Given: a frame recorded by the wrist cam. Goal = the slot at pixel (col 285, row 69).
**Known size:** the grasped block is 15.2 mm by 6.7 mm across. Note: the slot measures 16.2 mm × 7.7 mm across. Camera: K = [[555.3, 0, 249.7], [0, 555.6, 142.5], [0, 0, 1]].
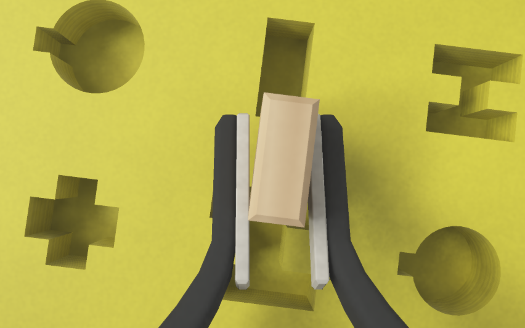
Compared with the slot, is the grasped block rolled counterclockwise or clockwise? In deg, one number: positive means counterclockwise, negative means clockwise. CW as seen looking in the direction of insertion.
0
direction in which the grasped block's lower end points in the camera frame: [0.00, 0.06, 1.00]
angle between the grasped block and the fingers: 70°
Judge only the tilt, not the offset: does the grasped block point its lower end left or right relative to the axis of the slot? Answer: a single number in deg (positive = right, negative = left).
0
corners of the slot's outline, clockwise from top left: [267, 17], [314, 23], [303, 122], [255, 116]
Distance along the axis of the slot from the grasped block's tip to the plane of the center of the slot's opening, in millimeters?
Hard to tell from nearly end-on: probably 0 to 4 mm. A side view would help.
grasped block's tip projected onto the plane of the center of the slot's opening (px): [275, 164]
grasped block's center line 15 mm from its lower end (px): [280, 161]
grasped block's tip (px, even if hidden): [275, 164]
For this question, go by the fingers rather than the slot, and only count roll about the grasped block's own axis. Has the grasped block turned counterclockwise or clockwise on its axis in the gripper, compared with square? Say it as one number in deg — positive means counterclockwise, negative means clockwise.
-7
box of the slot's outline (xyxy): [255, 17, 314, 122]
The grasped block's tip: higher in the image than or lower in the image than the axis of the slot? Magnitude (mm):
lower, 15.2 mm
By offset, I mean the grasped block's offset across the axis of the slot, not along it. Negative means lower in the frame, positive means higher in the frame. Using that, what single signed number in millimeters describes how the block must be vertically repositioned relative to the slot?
+15.2 mm
